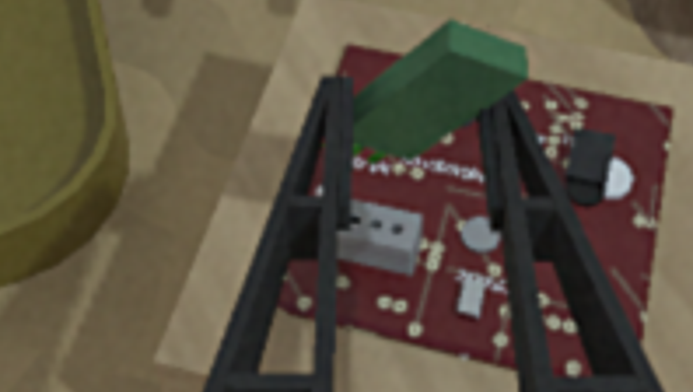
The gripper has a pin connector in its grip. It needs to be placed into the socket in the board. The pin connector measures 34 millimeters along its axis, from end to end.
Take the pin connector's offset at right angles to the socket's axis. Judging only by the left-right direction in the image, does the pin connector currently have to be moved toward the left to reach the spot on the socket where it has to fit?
No
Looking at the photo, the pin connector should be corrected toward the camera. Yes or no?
No
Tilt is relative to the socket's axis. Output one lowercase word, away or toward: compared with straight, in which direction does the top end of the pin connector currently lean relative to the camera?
toward
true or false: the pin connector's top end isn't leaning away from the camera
true
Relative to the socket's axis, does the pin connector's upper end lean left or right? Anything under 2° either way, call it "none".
Right
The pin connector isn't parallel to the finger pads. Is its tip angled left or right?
Left
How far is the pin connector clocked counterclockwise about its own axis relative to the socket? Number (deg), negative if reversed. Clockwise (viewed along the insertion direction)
+15
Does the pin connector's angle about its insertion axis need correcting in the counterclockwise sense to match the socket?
No.
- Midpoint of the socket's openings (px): [375, 223]
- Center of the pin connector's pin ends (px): [350, 153]
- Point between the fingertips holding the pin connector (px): [414, 89]
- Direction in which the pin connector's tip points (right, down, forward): [-0.51, 0.53, 0.68]
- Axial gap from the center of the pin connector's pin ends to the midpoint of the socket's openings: 33 mm
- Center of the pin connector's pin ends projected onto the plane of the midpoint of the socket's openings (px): [359, 278]
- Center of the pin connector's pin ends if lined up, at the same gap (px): [368, 97]
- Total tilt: 34°
